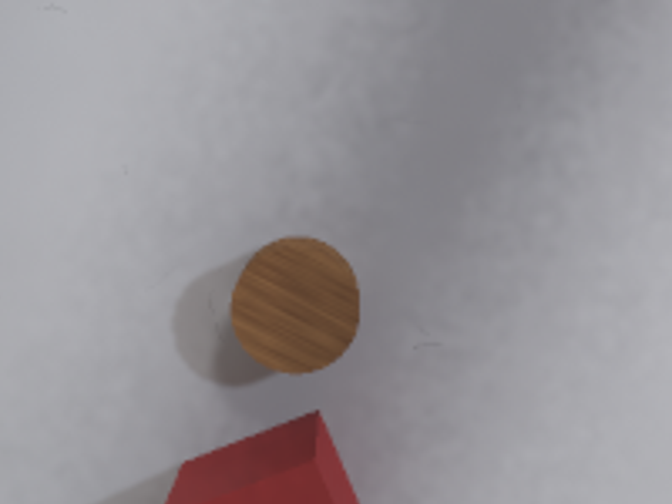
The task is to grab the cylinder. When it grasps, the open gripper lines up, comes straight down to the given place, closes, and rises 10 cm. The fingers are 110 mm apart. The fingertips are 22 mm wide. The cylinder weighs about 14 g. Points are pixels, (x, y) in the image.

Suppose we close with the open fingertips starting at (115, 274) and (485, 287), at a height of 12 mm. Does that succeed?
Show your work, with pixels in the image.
Way in: clear.
The fingers overlap it by 9 mm from their tips.
Width at the pads: 36 mm
Once gripped, the pads press on it head-on.
Weight: about 14 g
Center of mass: (296, 304), 7 mm horizontally from the middle of where it's gripped
The pads can hold that.
Answer: Yes.
